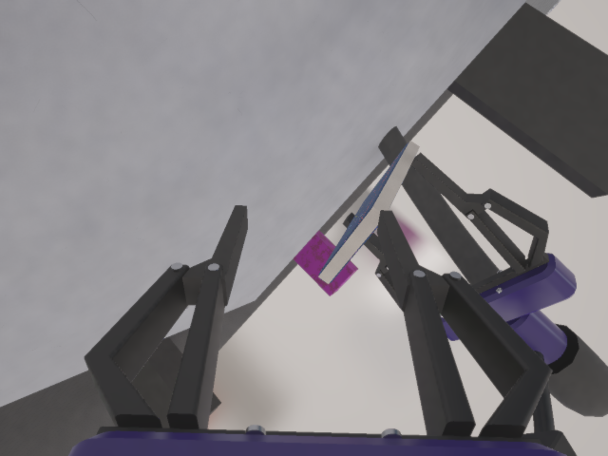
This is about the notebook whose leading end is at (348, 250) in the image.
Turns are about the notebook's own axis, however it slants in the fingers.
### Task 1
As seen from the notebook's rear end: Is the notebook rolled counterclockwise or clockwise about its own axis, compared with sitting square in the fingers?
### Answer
Clockwise
